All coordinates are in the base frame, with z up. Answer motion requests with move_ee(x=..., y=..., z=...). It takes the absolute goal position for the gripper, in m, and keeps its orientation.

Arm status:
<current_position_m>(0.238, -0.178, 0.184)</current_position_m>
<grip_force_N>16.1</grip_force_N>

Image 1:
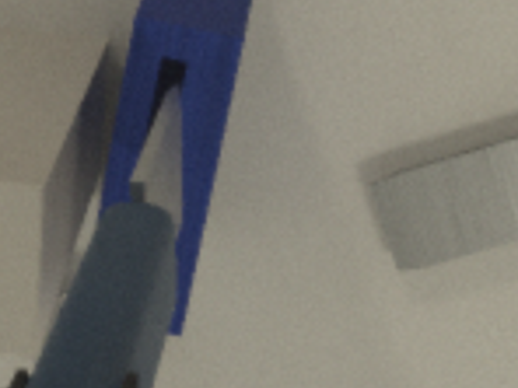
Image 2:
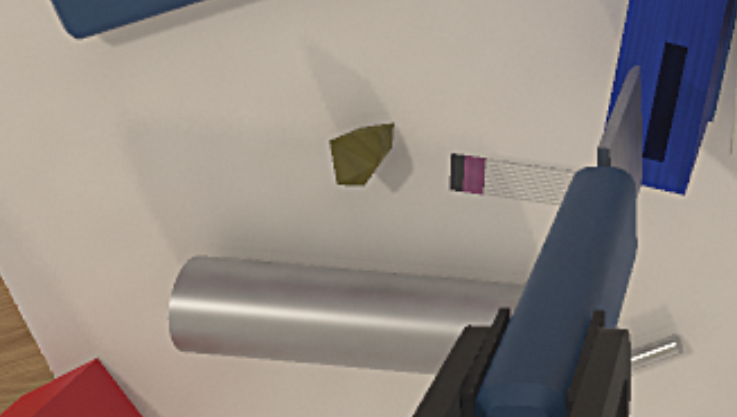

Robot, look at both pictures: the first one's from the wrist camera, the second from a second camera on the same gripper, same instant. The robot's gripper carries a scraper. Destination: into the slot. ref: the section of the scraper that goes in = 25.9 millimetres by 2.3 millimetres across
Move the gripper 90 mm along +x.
move_ee(x=0.328, y=-0.178, z=0.184)
